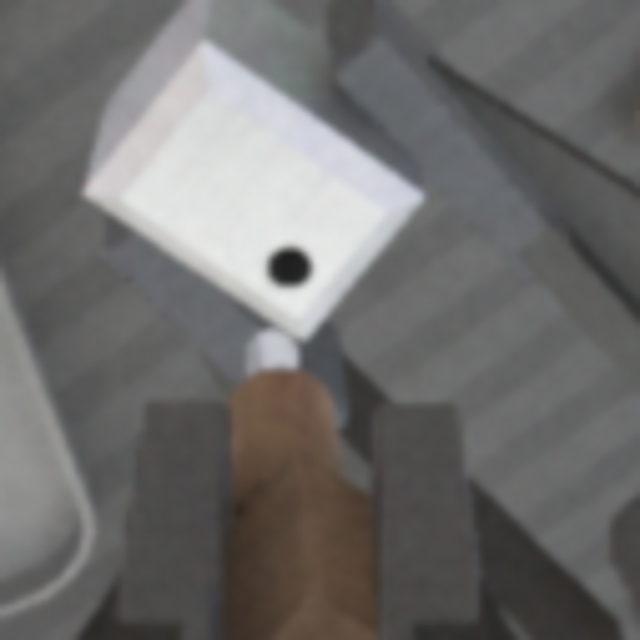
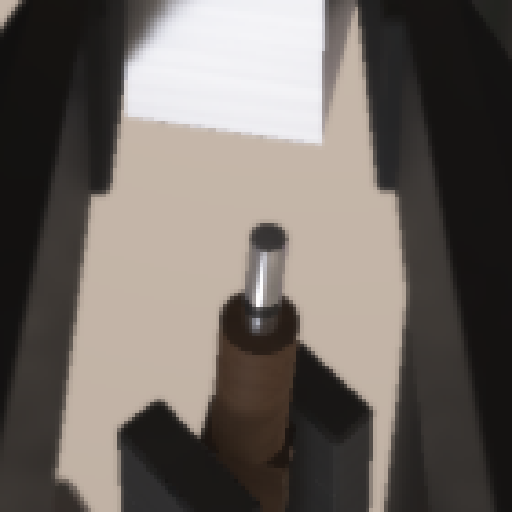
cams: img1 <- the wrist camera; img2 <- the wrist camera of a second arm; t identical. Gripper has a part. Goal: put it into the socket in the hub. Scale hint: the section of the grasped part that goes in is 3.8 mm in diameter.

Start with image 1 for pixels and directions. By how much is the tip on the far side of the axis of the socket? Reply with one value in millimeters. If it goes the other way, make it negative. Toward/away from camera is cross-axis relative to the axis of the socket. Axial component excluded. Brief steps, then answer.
Image 1: tip at (271, 351), socket at (289, 267)
Image 2: tip at (268, 237), socket at (268, 108)
Let g be the gap along the axis, d the offset away from image 1's camera, and s the offset to the right in image 1
s ≈ -1.2 mm
In image 1 it looks 6.6 mm out along the axis: 0.44 g + 0.9 d + 0.01 s = 6.6
In image 2 it looks 11.8 mm out along the axis: 0.74 g + 0.49 d + 0.46 s = 11.8
Solving: g = 17.5 mm, d = -1.2 mm
=> -1.2
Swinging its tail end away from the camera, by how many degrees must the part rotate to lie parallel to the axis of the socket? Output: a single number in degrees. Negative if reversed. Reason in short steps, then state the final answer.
Tip at (271, 351)
30 mm back along its center line: (294, 556)
If it were straight, that would be at (261, 572)
The difference has a component of 16.5 px nearer to the camera
At about 13.28 px/mm, that's 16.5 / 13.28 = 1.2 mm
Its tail end leans asin(1.2 / 30) = 2° that way, so its tip points further from the camera
=> 2
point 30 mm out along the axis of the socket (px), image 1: (283, 448)
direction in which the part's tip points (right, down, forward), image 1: [-0.12, -0.26, 0.96]
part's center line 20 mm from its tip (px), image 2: (252, 388)
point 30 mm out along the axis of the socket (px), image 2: (267, 346)
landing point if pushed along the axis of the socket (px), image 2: (269, 96)
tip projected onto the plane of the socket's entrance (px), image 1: (276, 256)
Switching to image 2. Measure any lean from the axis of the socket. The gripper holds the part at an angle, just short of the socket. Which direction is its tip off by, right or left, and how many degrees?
Right, 5 degrees
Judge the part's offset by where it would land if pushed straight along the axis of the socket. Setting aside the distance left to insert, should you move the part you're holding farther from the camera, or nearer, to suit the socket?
Nearer
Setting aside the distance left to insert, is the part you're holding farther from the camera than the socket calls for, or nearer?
Farther
